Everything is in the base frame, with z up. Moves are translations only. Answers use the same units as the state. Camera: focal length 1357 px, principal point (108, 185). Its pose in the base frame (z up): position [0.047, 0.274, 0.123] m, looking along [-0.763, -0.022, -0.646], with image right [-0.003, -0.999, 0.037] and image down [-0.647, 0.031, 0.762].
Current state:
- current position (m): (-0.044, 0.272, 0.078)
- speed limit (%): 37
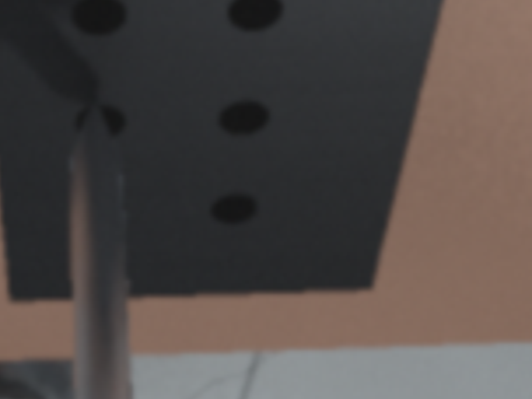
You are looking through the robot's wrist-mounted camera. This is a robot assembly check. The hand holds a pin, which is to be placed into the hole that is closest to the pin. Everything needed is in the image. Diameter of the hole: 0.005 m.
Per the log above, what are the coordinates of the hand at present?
(-0.044, 0.272, 0.078)
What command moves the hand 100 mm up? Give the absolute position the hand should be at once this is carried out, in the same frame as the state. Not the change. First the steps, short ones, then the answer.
Now at (-0.044, 0.272, 0.078)
Move by (0.000, 0.000, 0.100)
x: -0.044 + 0.000 = -0.044
y: 0.272 + 0.000 = 0.272
z: 0.078 + 0.100 = 0.178
So: (-0.044, 0.272, 0.178)
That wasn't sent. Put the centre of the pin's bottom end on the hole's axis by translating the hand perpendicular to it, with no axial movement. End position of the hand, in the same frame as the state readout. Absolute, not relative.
(-0.046, 0.271, 0.078)
